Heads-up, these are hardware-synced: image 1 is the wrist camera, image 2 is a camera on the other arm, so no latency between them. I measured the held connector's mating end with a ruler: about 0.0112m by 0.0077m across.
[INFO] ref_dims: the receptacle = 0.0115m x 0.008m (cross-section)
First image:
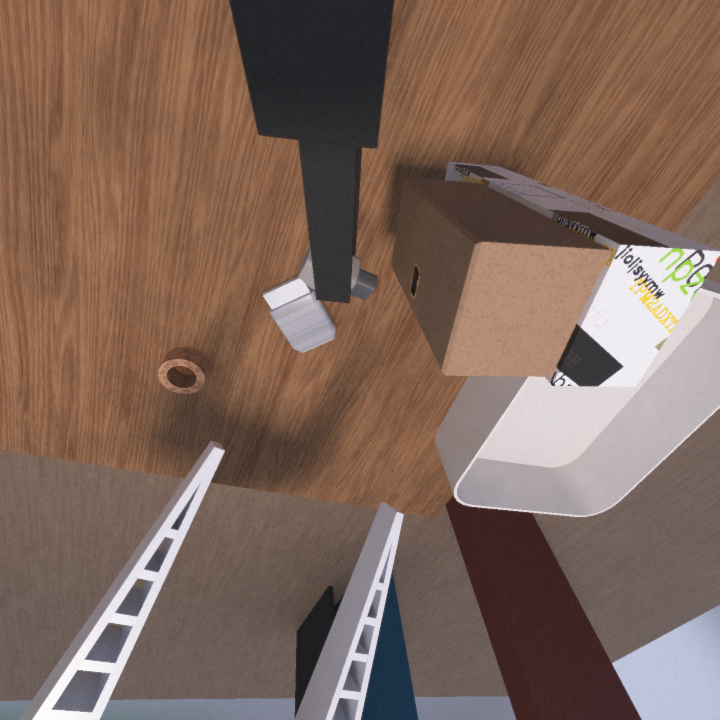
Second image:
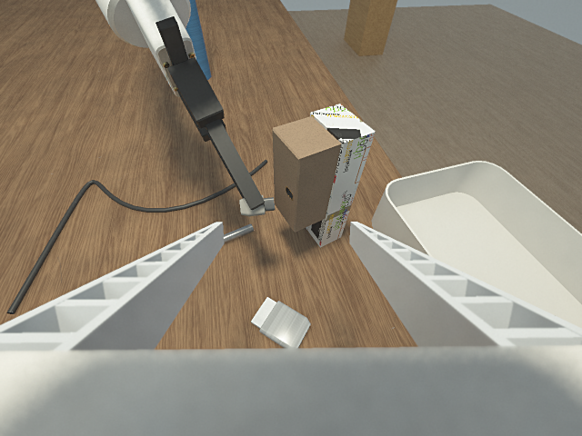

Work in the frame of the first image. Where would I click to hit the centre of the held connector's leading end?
(371, 288)
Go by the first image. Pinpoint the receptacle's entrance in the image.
(414, 281)
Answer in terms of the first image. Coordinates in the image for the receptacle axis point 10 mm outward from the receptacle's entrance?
(390, 280)
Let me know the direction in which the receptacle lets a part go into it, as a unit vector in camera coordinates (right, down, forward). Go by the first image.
[0.99, 0.02, 0.14]
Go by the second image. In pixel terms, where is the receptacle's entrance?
(289, 193)
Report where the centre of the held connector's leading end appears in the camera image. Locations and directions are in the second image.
(274, 203)
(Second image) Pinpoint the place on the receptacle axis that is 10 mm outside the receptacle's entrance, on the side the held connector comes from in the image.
(279, 197)
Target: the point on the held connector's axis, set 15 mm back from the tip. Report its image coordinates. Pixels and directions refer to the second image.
(256, 205)
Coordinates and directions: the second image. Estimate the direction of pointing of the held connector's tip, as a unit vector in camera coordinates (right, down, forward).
[0.99, -0.12, 0.11]
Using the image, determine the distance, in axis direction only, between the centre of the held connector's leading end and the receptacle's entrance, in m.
0.017
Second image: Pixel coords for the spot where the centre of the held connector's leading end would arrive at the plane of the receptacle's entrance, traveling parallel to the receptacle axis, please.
(291, 196)
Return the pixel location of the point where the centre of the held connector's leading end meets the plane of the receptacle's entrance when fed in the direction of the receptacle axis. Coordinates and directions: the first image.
(412, 290)
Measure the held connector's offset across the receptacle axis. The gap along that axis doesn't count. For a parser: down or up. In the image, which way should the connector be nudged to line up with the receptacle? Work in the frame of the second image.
up
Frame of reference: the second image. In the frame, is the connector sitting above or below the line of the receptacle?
Below
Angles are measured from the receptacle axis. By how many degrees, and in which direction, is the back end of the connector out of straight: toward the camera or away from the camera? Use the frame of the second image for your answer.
13.7°, away from the camera
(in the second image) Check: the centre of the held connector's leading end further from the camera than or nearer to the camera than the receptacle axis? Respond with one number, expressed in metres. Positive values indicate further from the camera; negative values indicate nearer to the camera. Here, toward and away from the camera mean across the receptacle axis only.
-0.002
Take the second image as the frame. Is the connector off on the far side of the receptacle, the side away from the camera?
No
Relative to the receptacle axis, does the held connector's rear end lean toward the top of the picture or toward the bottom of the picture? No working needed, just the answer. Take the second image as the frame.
Up
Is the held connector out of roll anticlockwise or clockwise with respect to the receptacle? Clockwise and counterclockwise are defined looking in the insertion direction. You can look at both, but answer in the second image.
Clockwise
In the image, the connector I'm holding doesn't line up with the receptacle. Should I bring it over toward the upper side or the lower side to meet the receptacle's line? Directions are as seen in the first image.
upper
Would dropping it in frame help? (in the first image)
No
